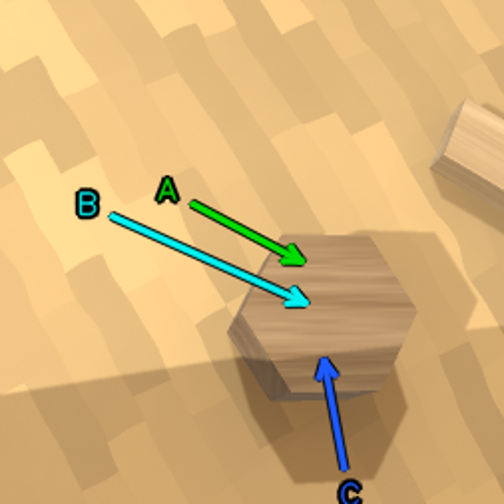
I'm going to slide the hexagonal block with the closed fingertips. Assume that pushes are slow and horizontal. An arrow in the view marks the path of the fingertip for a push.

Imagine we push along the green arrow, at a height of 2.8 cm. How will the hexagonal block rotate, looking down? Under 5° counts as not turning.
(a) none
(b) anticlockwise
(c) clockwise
c
